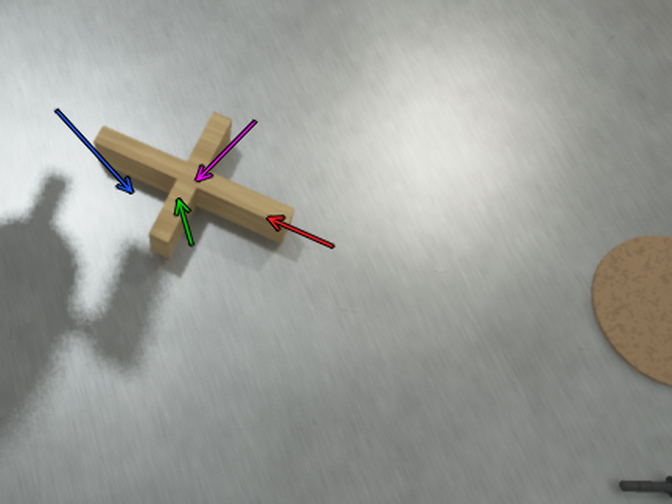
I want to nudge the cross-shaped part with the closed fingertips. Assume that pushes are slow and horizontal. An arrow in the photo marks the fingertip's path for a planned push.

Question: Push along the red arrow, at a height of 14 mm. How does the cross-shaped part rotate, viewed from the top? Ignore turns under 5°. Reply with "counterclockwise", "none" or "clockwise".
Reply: none
